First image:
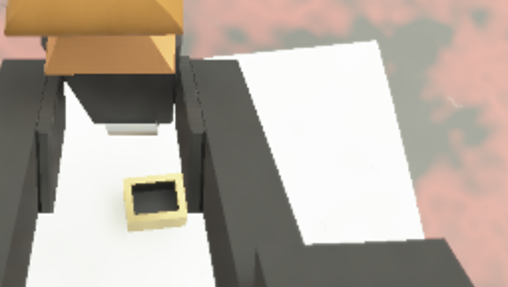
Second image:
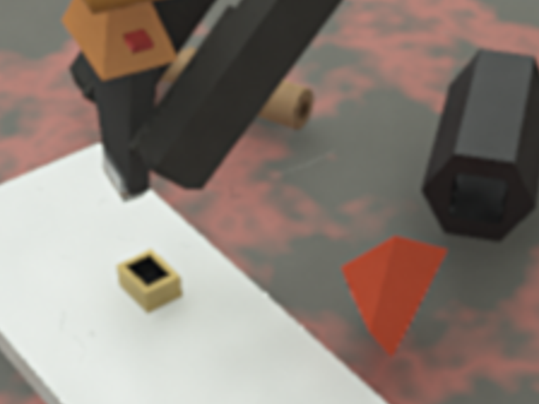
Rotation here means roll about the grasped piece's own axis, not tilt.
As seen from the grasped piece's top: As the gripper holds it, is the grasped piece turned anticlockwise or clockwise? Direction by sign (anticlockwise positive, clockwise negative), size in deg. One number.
-3
